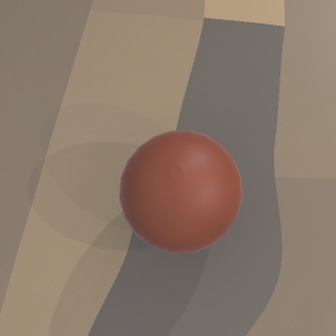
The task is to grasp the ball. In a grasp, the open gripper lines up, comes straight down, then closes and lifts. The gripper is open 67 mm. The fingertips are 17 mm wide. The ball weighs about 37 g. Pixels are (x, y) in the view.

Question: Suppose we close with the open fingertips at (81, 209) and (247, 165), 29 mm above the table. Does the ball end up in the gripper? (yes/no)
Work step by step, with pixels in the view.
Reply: Way in: clear.
The fingers overlap it by 20 mm from their tips.
Width at the pads: 47 mm
Once gripped, the pads press on it about 10° from head-on.
Weight: about 37 g
Center of mass: (181, 191), 2 mm horizontally from the middle of where it's gripped
The pads can hold that.
Answer: yes
